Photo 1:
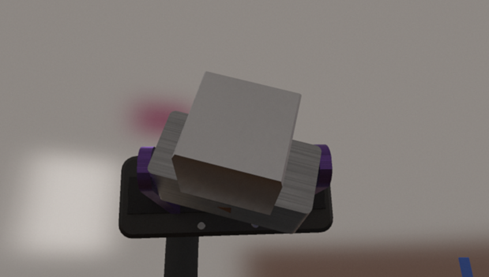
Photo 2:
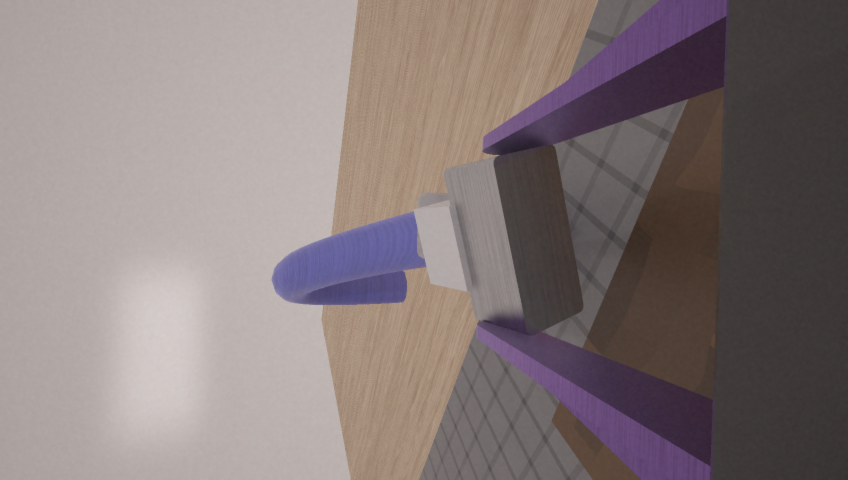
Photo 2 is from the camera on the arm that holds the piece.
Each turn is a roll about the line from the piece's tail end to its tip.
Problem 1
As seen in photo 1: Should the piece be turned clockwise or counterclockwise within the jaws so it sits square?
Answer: Counterclockwise
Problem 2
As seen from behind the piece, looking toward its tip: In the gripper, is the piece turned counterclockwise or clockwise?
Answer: Counterclockwise
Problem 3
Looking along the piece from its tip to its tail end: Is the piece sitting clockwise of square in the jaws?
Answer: Yes
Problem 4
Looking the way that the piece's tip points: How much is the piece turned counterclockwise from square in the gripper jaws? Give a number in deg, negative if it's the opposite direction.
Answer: 17
